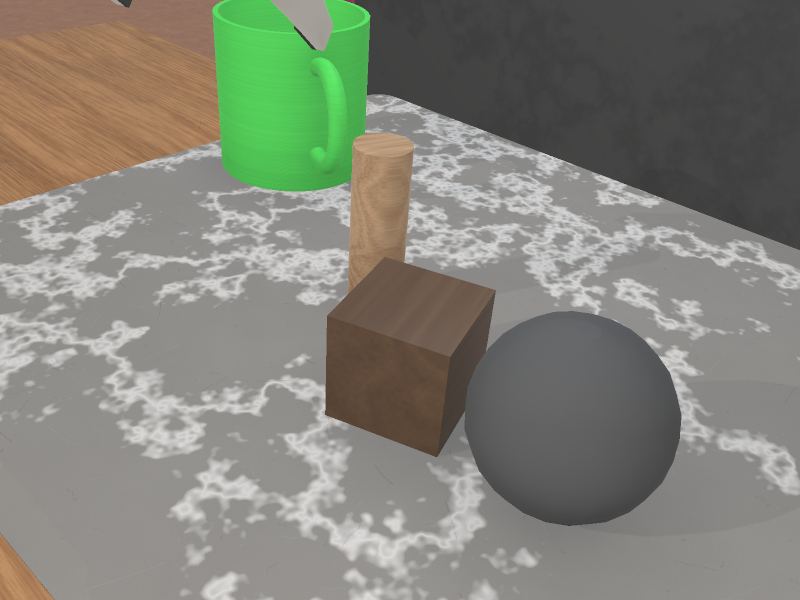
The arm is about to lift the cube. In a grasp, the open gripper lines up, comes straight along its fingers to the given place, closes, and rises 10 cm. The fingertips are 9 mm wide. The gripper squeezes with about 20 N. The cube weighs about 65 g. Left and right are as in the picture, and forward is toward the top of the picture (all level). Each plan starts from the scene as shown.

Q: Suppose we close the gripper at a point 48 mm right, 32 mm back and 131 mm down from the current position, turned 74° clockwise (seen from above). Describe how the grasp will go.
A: It slips out as the fingers close.

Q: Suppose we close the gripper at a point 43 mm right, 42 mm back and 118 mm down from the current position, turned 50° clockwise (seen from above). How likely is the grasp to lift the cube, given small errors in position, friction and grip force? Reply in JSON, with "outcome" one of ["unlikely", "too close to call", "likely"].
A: {"outcome": "unlikely"}
